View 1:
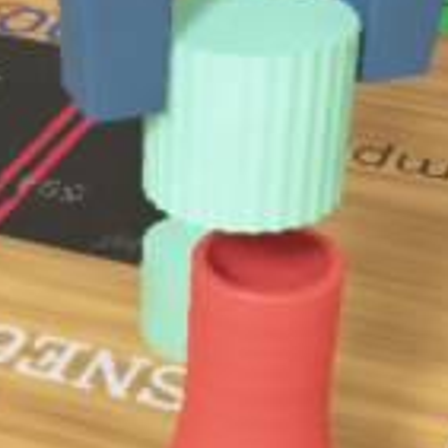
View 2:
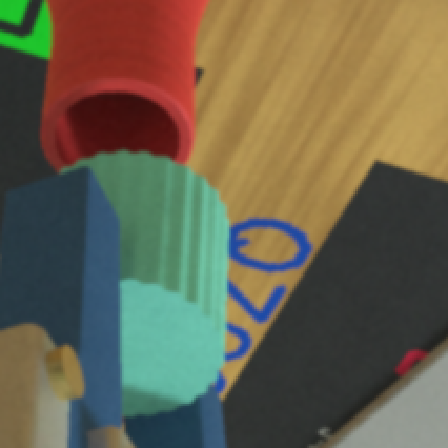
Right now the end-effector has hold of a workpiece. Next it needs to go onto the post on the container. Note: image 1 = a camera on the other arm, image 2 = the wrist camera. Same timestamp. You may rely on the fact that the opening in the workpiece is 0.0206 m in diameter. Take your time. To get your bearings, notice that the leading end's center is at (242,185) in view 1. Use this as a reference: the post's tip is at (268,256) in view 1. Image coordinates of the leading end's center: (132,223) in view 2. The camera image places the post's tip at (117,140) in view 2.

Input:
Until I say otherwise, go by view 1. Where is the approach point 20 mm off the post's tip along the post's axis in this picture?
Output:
(280,114)
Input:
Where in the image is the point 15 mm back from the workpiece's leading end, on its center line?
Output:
(249,69)
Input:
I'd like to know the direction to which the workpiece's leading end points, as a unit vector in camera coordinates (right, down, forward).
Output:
[0.00, 0.80, 0.60]
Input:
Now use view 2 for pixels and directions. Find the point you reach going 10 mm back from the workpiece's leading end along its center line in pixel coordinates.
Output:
(126,280)
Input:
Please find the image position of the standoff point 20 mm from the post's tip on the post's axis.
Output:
(110,248)
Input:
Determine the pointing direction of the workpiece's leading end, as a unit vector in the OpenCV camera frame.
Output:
[0.07, -0.71, 0.70]
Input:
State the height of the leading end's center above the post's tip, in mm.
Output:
11.4
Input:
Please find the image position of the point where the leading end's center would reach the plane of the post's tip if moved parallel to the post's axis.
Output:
(134,164)
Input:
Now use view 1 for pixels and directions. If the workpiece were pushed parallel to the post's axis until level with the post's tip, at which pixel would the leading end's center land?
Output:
(237,265)
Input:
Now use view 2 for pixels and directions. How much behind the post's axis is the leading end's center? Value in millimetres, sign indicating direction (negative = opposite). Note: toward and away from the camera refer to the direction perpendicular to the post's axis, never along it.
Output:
4.0
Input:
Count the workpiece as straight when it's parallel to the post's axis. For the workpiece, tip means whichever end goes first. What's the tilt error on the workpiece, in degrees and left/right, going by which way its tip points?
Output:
2.3° right
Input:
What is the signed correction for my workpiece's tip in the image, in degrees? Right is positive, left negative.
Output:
-2.3°
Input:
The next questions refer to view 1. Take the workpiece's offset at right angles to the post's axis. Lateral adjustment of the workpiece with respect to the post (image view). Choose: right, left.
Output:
Right
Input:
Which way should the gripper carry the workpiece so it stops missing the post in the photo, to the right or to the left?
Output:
It should carry it to the right.
